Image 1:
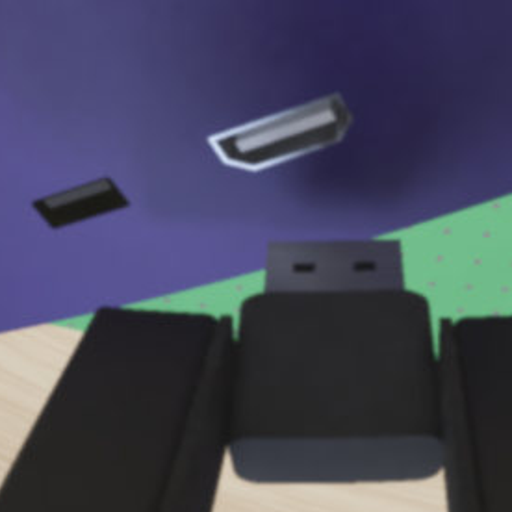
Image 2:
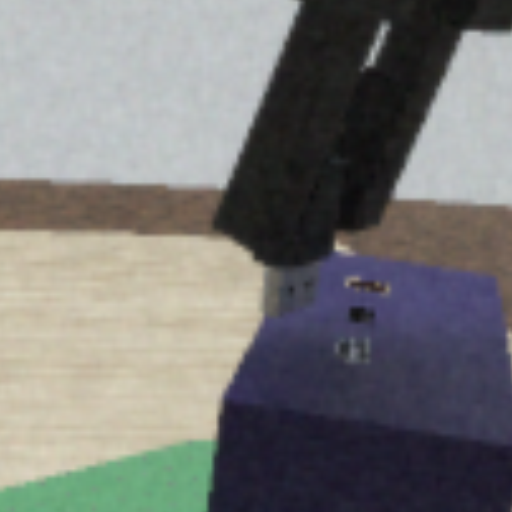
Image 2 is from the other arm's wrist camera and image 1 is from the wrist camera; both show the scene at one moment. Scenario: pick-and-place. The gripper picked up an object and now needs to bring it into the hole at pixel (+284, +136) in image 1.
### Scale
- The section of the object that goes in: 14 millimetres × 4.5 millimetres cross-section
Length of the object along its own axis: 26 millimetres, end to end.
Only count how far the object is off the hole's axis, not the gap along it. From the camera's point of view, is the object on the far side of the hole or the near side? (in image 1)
The far side

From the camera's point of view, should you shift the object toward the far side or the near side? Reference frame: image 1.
The near side

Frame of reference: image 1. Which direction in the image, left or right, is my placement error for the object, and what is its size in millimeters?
Right, 7 mm

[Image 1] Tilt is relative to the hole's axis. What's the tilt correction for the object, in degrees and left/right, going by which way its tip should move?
2° right

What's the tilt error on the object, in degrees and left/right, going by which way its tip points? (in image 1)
2° left

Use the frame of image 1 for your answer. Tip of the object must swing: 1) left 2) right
2

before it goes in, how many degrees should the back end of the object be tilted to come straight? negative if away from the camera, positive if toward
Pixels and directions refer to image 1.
-3°

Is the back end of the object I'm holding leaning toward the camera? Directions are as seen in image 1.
Yes.

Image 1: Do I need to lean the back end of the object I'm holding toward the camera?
No.

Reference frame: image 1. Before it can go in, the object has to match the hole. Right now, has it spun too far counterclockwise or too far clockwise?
clockwise

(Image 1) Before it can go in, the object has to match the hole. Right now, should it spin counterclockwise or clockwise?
counterclockwise
